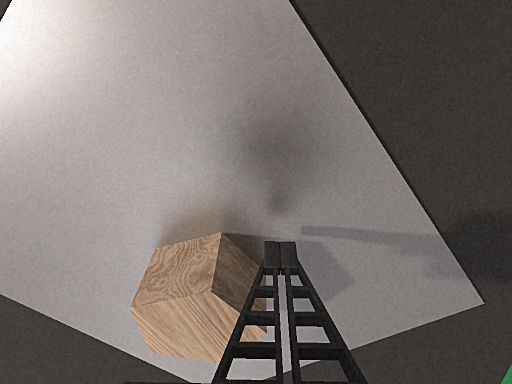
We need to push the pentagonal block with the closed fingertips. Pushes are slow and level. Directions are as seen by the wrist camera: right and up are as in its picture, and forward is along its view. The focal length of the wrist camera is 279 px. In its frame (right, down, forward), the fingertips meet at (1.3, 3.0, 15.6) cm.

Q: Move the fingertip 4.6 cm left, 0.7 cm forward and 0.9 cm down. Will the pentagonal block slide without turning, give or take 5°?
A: No.
